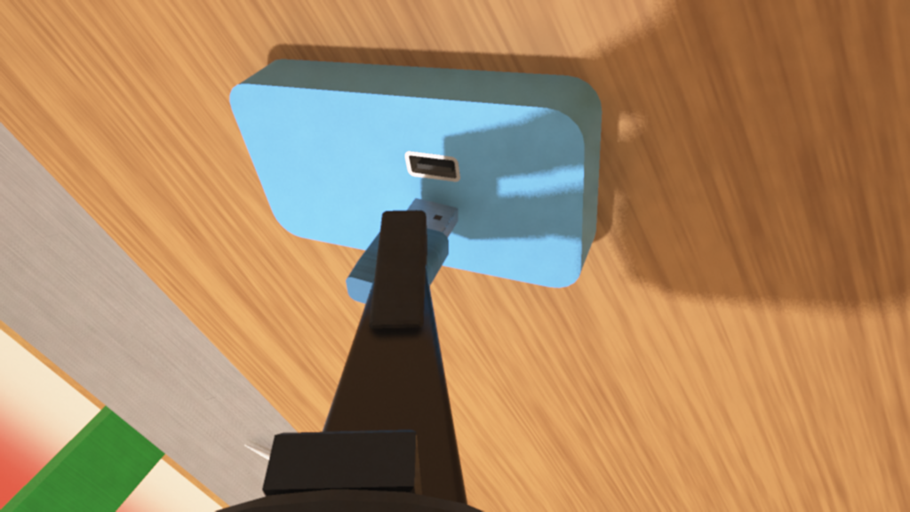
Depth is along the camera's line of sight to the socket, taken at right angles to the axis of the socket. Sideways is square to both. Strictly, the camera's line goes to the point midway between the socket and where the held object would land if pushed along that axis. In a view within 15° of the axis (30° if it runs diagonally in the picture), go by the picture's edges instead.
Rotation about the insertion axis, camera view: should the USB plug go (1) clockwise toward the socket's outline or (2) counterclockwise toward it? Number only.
2
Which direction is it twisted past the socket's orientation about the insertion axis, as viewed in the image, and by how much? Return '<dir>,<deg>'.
clockwise,7
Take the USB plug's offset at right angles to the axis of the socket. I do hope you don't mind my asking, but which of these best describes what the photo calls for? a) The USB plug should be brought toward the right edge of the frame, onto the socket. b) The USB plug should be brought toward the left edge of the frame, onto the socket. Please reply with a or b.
b
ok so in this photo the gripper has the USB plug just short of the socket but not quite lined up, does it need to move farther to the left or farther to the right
farther to the left
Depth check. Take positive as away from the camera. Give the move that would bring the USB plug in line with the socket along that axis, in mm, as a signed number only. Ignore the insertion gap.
-8.6
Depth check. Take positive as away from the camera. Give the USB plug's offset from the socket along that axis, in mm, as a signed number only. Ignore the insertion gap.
+8.6
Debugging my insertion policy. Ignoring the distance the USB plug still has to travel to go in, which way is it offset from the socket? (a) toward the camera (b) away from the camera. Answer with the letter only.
b
